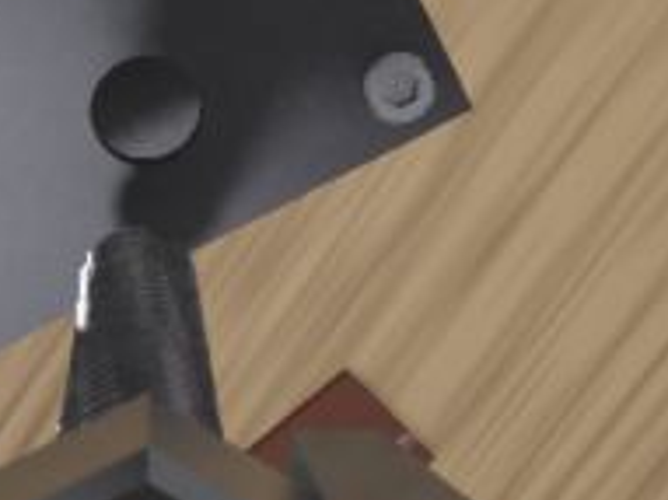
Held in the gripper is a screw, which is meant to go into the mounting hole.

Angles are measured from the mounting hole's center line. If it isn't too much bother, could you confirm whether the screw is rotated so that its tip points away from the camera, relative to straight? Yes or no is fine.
Yes
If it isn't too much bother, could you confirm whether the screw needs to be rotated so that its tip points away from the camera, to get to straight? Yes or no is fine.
No
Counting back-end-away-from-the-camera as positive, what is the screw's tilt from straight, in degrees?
-4 degrees
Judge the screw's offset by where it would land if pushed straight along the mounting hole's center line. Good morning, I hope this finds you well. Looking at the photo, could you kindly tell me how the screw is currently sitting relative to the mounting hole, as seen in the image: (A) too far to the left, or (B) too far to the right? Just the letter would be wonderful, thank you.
A
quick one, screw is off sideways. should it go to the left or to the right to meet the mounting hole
to the right
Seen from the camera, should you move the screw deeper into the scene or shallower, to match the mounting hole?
Shallower
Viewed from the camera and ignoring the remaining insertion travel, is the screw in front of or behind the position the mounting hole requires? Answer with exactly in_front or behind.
behind
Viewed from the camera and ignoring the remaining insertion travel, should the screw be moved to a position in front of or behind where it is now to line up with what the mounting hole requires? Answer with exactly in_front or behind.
in_front
